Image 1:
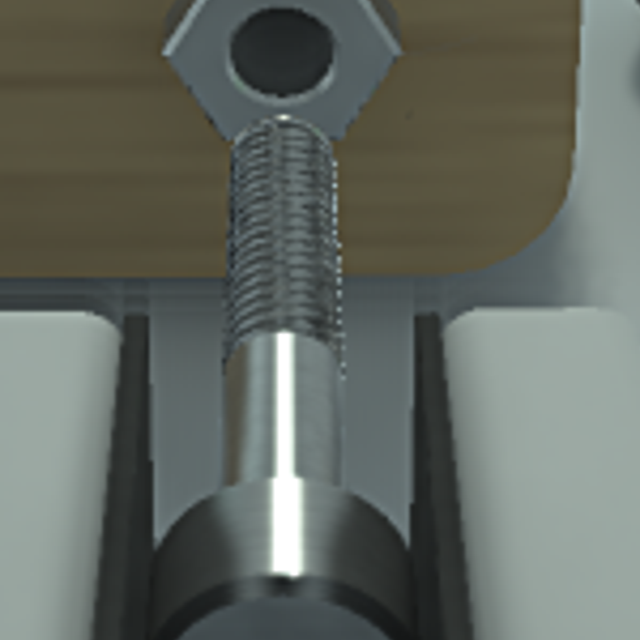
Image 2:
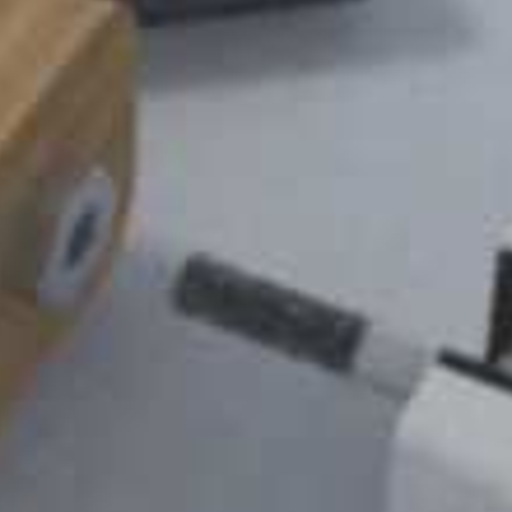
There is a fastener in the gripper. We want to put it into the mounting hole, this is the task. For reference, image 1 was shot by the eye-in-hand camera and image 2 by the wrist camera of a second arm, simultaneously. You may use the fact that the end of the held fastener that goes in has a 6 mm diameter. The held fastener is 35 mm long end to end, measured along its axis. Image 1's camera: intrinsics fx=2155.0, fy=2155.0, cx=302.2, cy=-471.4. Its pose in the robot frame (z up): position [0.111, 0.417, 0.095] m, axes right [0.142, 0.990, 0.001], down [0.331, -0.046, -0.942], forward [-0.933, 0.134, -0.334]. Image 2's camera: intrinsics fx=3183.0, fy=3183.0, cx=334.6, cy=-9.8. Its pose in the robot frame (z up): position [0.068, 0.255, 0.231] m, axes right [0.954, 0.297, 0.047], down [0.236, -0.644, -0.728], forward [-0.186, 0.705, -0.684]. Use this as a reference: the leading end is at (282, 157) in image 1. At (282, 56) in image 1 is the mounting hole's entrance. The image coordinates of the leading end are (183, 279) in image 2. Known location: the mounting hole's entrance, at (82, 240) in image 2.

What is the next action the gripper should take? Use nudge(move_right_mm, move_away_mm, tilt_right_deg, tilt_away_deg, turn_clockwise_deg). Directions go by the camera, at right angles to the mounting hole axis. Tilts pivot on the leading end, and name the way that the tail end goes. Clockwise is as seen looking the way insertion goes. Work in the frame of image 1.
nudge(0.0, 0.0, 0, 0, 0)
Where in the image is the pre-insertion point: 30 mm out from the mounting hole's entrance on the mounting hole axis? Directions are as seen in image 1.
(282, 416)
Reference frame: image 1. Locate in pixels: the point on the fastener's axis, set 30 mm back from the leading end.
(282, 586)
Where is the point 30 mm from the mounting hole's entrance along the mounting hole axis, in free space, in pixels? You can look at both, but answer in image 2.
(392, 360)
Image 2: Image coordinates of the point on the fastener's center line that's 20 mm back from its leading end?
(391, 360)
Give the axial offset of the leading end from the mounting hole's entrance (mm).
9.9 mm
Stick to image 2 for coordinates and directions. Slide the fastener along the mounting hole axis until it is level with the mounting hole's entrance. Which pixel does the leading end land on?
(82, 241)
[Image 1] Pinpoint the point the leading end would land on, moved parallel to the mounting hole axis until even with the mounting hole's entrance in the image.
(282, 57)
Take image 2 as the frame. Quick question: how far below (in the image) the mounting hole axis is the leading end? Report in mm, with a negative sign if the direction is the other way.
0.0
